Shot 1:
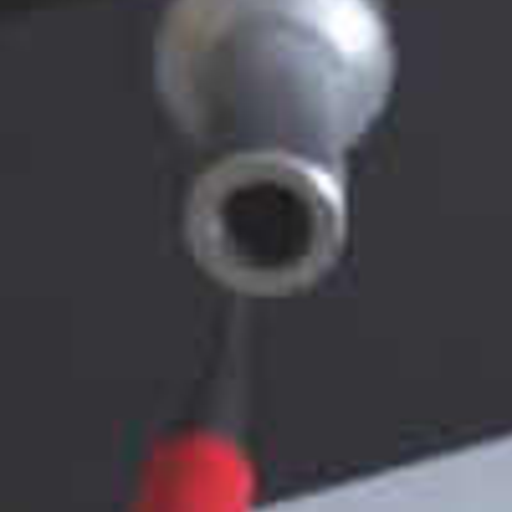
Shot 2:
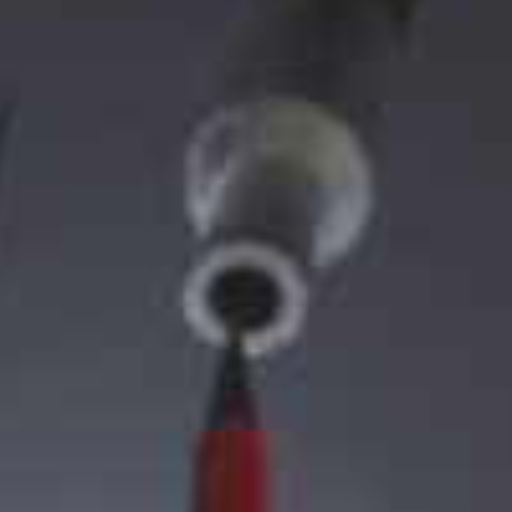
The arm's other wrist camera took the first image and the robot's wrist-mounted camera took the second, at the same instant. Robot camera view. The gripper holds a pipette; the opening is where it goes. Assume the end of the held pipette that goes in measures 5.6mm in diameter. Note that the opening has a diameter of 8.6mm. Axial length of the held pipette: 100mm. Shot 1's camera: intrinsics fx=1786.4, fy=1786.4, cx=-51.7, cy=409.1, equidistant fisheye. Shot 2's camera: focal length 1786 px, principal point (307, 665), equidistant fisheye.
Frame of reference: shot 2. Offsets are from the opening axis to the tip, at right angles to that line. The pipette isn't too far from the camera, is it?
No, it isn't.
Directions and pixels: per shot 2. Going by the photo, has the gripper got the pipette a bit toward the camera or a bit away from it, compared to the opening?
A bit toward the camera, 2 mm.
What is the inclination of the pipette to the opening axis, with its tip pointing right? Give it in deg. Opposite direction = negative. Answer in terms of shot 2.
-6
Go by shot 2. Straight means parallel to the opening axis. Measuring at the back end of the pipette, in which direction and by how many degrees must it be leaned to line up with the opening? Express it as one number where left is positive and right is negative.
+6°
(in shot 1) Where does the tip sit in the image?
(237, 296)
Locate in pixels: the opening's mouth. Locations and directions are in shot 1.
(264, 227)
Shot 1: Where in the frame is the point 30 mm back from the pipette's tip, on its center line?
(197, 481)
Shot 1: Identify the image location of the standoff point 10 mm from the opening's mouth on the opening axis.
(261, 284)
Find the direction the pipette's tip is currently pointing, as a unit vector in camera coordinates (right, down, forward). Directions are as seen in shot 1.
[0.23, -0.45, 0.86]
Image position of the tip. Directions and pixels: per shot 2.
(234, 317)
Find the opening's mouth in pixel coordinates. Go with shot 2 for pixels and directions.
(244, 298)
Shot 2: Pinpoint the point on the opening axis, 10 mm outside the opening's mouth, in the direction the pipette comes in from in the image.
(233, 335)
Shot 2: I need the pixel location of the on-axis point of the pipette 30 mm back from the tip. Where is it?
(230, 454)
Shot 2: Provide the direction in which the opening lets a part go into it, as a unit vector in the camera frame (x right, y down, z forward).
[0.08, -0.56, 0.82]
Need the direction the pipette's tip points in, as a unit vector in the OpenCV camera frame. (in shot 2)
[-0.02, -0.57, 0.82]
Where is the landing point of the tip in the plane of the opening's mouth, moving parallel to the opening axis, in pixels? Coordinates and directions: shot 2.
(246, 280)
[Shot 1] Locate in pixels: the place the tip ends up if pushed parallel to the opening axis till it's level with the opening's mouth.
(241, 236)
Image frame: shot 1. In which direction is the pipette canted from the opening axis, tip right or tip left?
Right
